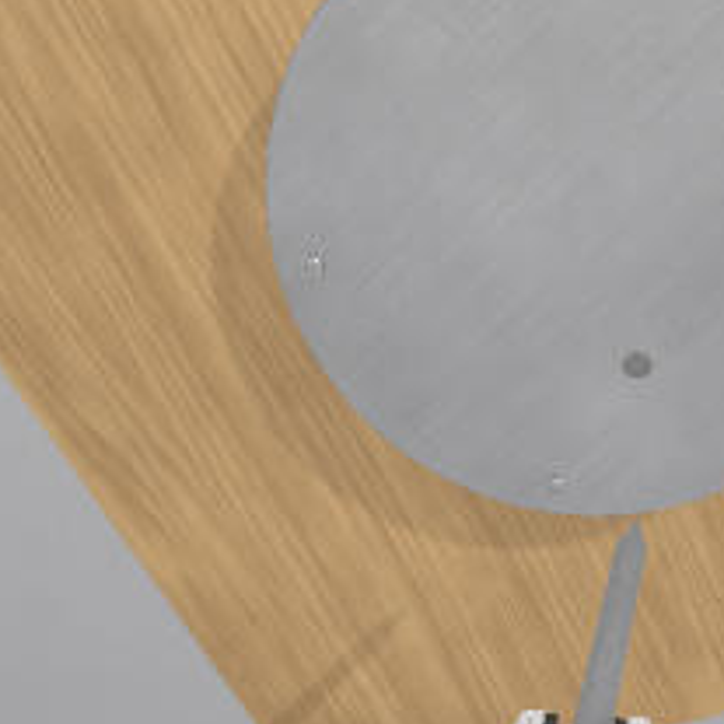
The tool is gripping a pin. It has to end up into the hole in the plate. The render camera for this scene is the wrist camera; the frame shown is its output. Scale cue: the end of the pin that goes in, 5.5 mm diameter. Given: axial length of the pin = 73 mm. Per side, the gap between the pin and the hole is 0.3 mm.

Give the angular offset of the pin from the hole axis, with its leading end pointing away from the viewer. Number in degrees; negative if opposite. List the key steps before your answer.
If it were straight, the pin would be seen about 32° from end-on
It's seen about 35° from end-on
Its rear end leans 35 - 32 = 3° away from the viewer, so its leading end points toward the viewer
So: -3
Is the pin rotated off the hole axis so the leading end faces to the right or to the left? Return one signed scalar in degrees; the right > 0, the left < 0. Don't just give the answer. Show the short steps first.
Leading end at (636, 522)
30 mm back along its center line: (613, 630)
If it were straight, that would be at (635, 624)
The difference has a component of 22.4 px to the left
At about 6.35 px/mm, that's 22.4 / 6.35 = 3.5 mm
Its rear end leans asin(3.5 / 30) = 7° that way, so its leading end points to the right
So: 7
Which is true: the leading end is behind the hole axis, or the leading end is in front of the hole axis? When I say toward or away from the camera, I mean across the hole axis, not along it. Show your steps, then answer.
Leading end at (636, 522), hole at (637, 365)
Gap along the axis ≈ 43.0 mm
Pushed straight in, it lands at (637, 419)
Its miss has a component of 54.1 px away from the viewer
Scale that way ≈ 4.18 px/mm
Offset = 54.1 / 4.18 = 12.9 mm
So: behind
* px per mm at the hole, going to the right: 4.7
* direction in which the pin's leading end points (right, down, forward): [0.15, -0.51, 0.85]
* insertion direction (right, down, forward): [0.03, -0.48, 0.88]
